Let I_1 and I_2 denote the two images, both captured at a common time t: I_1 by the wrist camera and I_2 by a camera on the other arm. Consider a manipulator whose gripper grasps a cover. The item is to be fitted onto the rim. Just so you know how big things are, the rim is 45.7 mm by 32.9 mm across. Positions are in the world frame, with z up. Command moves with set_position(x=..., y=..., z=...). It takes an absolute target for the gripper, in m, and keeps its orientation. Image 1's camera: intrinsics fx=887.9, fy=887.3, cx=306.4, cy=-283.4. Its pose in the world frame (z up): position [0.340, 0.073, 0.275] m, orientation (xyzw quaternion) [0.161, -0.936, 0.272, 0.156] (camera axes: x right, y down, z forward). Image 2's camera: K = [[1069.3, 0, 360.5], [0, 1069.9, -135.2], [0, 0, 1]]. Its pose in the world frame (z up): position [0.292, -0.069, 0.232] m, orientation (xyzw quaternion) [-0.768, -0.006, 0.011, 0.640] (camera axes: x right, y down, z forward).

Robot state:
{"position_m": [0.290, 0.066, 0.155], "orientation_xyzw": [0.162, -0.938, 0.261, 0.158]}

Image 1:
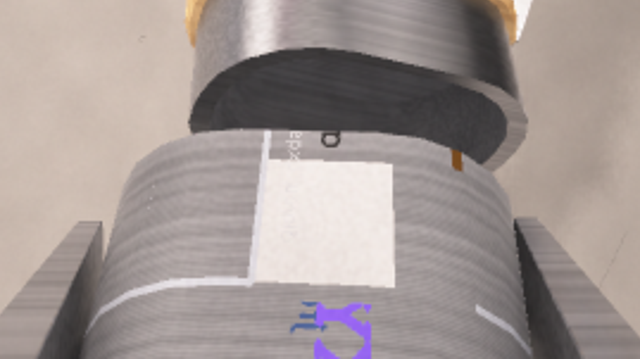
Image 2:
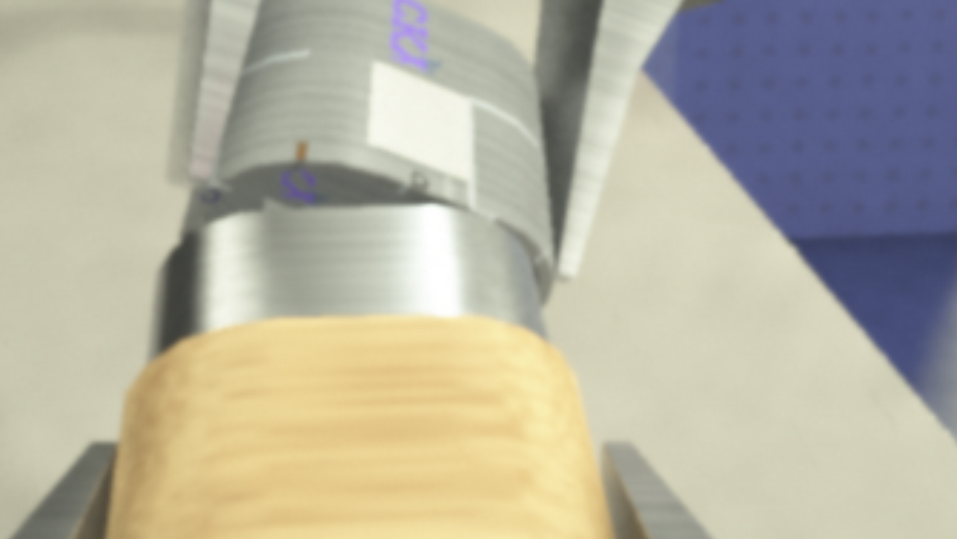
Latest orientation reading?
[0.162, -0.938, 0.261, 0.158]
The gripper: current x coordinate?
0.290
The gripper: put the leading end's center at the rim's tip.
set_position(x=0.287, y=0.054, z=0.158)
